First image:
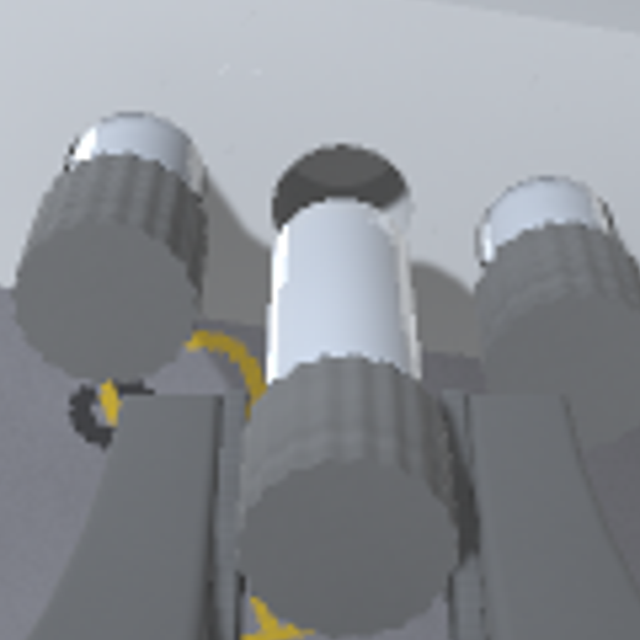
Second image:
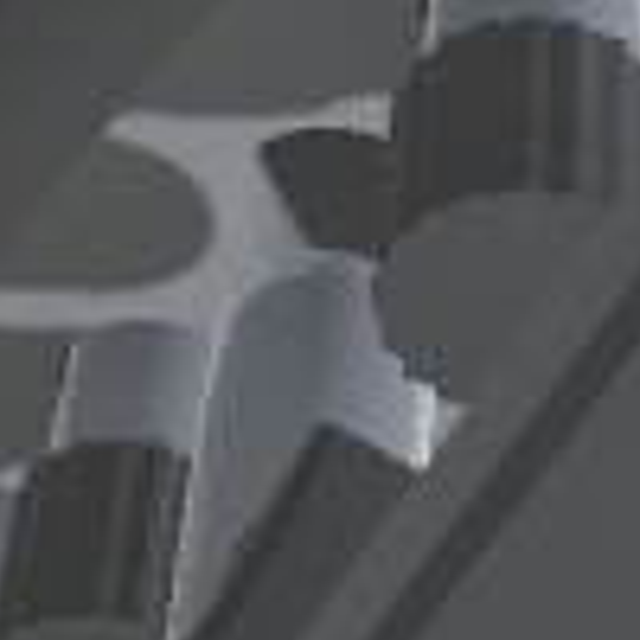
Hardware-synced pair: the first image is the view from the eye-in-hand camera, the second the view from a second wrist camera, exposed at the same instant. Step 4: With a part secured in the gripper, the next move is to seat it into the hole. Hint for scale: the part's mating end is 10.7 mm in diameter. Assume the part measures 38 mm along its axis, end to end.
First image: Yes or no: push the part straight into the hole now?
Yes. It's lined up and straight, so push it straight in.
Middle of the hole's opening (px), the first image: x=342, y=209
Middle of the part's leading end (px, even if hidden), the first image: x=340, y=254
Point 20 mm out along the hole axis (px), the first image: x=343, y=328
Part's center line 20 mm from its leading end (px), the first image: x=343, y=388
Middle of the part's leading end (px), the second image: x=326, y=324
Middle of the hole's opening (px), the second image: x=338, y=216
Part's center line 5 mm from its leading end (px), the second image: x=318, y=395
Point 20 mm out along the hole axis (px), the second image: x=307, y=500
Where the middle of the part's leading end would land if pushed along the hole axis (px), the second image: x=339, y=214
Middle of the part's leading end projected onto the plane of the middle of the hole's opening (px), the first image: x=340, y=209

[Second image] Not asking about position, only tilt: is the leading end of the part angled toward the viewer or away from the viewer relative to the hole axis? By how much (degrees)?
0°
